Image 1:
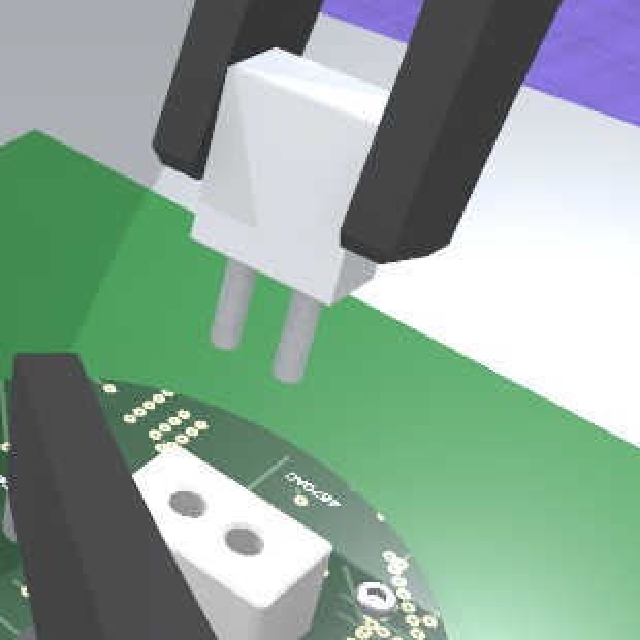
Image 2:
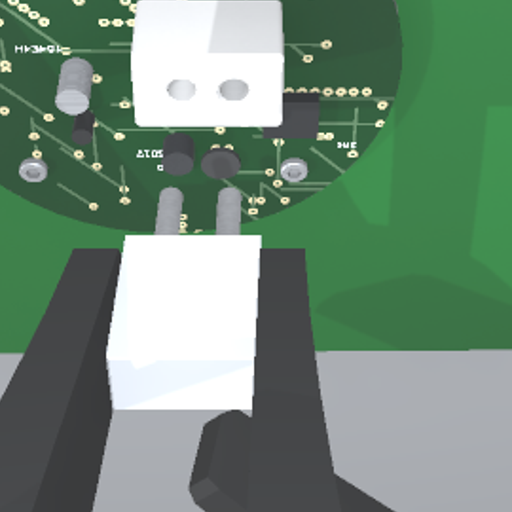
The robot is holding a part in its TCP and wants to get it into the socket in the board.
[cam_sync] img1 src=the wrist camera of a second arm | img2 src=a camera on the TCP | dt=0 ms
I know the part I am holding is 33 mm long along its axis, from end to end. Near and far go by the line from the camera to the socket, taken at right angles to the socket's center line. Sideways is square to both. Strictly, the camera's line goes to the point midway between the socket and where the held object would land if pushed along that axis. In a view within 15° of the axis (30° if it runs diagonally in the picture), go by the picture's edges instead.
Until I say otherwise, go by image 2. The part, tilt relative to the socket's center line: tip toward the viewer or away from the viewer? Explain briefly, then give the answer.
Tip at (200, 196)
30 mm back along its center line: (185, 362)
If it were straight, that would be at (193, 379)
The difference has a component of 15.7 px toward the viewer
At about 5.13 px/mm, that's 15.7 / 5.13 = 3.1 mm
Its rear end leans asin(3.1 / 30) = 6° that way, so its tip points away from the viewer
Answer: Away
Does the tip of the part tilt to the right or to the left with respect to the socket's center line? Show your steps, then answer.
Tip at (200, 196)
30 mm back along its center line: (185, 362)
If it were straight, that would be at (193, 379)
The difference has a component of 8.6 px to the left
At about 8.57 px/mm, that's 8.6 / 8.57 = 1.0 mm
Its rear end leans asin(1.0 / 30) = 2° that way, so its tip points to the right
Answer: Right
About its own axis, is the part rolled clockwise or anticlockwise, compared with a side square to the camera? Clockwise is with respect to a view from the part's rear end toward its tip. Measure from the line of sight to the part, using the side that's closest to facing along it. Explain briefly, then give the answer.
Across its tip, its midline runs from (160, 196) to (240, 196)
Square to the camera, that would run from (160, 192) to (240, 199)
So it's rolled about 6° anticlockwise
Answer: Anticlockwise
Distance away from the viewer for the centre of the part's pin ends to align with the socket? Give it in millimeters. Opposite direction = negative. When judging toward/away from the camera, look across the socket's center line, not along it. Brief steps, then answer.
Image 2: tip at (200, 196), socket at (208, 92)
Image 1: tip at (255, 358), socket at (216, 520)
Let g be the gap along the axis, d the offset away from image 2's camera, and s the offset to the right in image 2
s ≈ -0.6 mm
In image 2 it looks 14.2 mm out along the axis: 0.66 g + 0.75 d = 14.2
In image 1 it looks 18.1 mm out along the axis: 0.74 g - 0.59 d - 0.33 s = 18.1
Solving: g = 23.1 mm, d = -1.4 mm
Answer: +1.4
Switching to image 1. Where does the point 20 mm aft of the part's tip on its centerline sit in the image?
(295, 199)
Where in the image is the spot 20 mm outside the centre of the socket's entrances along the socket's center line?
(246, 388)
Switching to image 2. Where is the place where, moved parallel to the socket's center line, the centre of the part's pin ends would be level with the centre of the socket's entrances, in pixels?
(204, 85)
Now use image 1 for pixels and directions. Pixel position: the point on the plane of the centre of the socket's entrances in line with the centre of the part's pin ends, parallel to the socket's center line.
(220, 512)
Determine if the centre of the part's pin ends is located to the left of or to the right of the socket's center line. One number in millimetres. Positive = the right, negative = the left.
+0.2
